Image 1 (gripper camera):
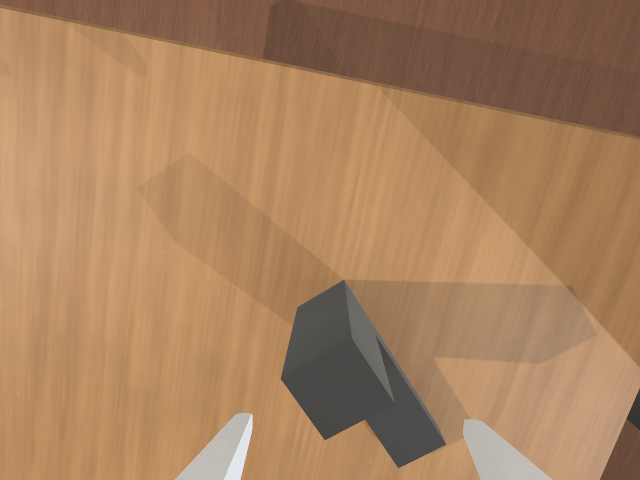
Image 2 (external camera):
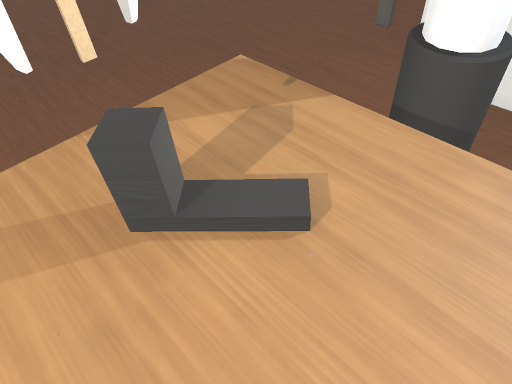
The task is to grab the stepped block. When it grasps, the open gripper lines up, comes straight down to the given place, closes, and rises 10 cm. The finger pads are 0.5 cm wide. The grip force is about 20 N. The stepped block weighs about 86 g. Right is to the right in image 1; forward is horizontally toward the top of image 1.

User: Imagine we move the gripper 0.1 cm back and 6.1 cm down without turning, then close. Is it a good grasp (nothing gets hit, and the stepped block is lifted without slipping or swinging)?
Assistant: No

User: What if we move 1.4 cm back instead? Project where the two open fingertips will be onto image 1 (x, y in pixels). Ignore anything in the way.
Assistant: (254, 465) and (459, 471)
